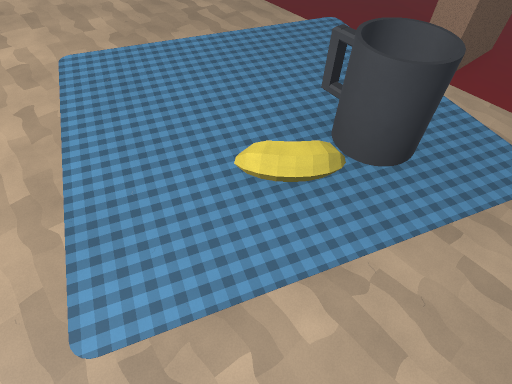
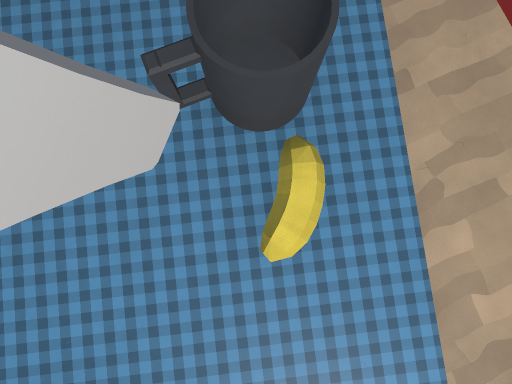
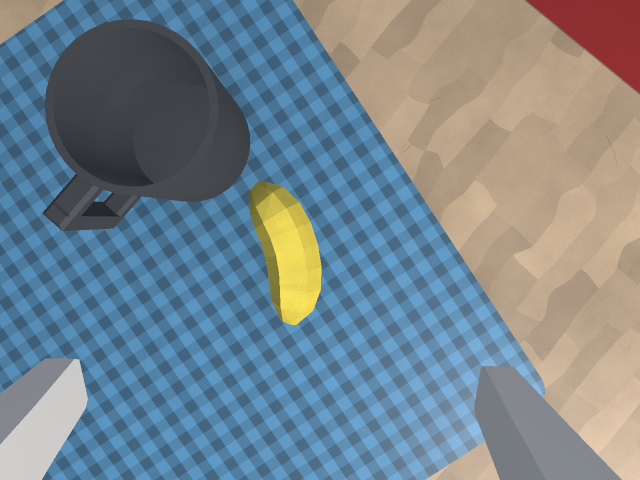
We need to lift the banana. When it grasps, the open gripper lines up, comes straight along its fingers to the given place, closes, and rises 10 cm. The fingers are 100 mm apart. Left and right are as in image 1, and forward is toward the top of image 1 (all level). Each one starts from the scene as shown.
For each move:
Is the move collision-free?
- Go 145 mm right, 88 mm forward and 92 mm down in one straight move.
No.
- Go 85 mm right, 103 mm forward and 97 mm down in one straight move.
No.
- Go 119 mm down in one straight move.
Yes.
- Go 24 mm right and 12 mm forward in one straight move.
Yes.
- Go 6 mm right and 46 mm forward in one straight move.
Yes.
